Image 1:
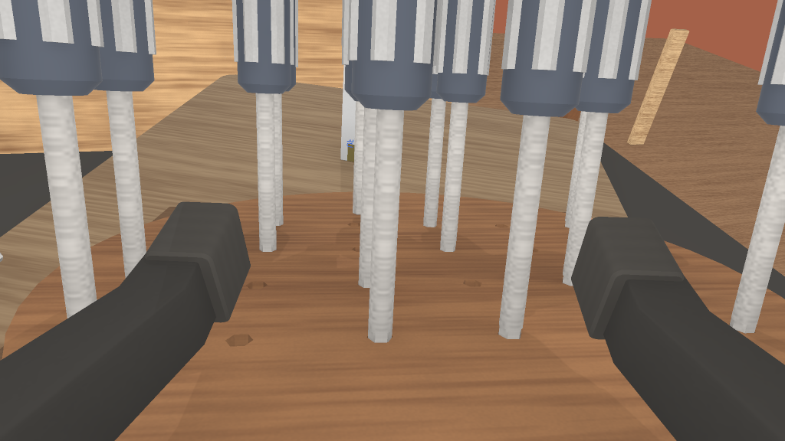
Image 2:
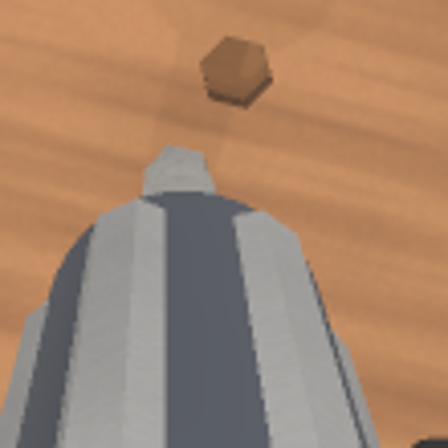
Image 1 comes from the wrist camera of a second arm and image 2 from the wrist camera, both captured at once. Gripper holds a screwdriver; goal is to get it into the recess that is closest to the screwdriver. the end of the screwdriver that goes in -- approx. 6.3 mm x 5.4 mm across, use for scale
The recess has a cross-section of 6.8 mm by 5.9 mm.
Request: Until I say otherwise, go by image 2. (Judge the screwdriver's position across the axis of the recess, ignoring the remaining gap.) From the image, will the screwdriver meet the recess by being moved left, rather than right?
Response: No
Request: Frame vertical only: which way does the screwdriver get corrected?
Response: Toward the top
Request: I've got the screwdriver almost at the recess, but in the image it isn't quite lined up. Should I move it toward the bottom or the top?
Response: top
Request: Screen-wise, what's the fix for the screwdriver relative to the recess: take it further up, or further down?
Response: Take it further up on the screen.
